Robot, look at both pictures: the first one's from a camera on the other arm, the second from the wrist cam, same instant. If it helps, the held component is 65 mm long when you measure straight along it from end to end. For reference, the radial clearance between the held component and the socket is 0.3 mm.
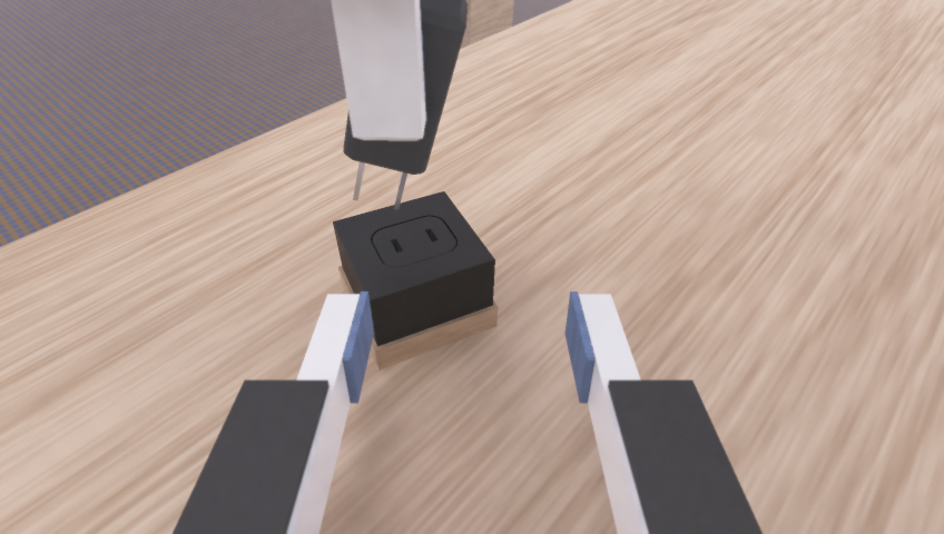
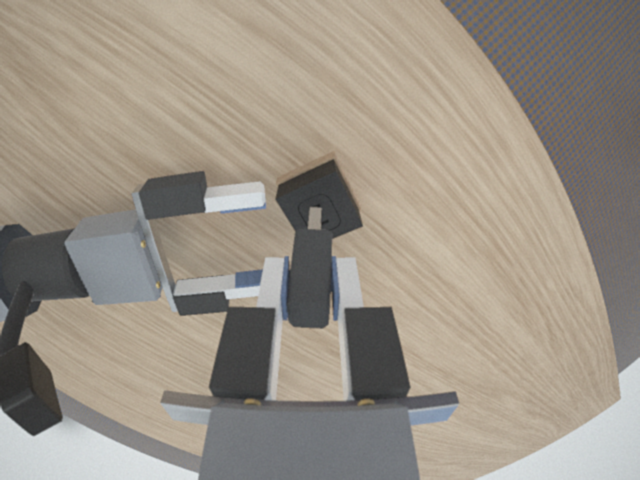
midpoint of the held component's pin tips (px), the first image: [377, 199]
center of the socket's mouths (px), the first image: [414, 240]
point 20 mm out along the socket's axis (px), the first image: [410, 192]
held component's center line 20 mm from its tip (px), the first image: [387, 148]
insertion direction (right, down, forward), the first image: [-0.01, 0.72, 0.69]
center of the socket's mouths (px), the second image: [319, 215]
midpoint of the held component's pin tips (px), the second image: [315, 216]
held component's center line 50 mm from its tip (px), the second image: [310, 291]
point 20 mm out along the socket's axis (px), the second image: [320, 231]
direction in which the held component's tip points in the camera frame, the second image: [0.06, -0.76, 0.64]
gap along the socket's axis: 19.2 mm
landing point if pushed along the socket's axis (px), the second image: [315, 200]
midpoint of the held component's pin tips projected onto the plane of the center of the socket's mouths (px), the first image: [383, 245]
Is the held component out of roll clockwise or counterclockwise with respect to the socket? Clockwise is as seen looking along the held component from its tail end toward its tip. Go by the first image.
clockwise
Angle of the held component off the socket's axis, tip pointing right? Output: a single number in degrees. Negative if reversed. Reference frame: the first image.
-15
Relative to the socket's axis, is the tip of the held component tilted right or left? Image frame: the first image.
left
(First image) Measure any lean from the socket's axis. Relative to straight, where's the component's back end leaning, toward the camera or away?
It's leaning toward the camera.
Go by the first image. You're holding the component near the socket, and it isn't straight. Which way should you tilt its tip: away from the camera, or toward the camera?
toward
